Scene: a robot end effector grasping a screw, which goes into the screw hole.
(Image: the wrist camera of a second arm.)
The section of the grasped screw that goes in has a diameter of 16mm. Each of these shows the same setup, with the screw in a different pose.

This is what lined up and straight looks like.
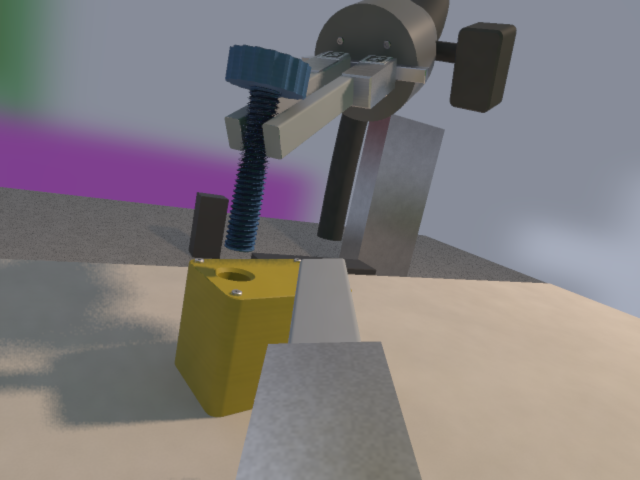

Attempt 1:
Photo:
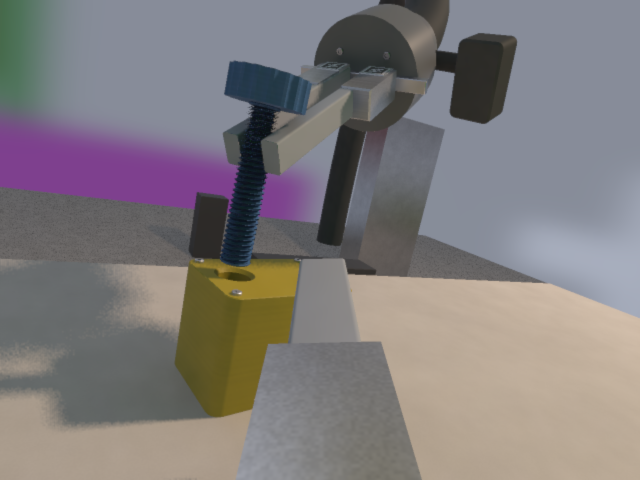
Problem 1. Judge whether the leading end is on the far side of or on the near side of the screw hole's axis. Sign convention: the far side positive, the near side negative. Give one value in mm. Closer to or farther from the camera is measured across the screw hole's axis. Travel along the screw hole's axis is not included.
-1.6

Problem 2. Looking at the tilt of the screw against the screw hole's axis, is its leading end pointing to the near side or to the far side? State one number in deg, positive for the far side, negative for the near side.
2
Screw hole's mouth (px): (234, 274)
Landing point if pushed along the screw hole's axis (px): (232, 274)

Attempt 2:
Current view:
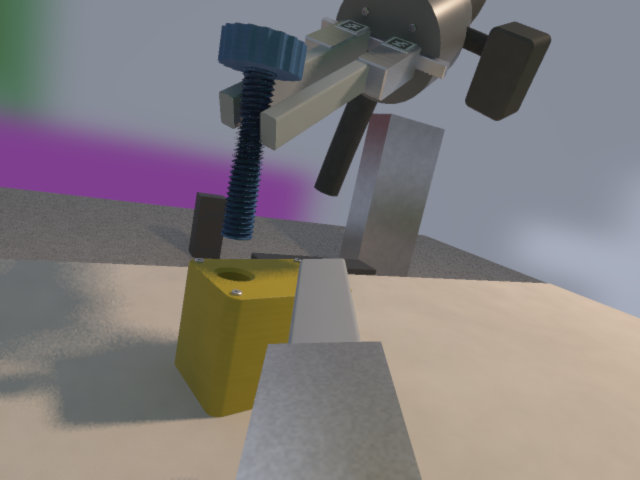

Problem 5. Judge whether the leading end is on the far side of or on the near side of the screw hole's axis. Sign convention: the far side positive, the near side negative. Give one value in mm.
-4.6

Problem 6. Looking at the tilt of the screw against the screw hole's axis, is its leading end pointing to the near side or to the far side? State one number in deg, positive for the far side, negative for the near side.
1
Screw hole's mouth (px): (234, 274)
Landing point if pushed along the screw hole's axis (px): (230, 276)
